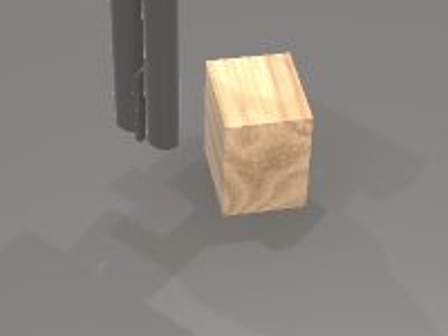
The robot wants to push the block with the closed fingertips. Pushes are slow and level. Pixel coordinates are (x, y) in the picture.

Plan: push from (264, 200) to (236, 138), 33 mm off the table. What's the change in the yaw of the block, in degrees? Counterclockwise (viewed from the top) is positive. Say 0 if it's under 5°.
-28
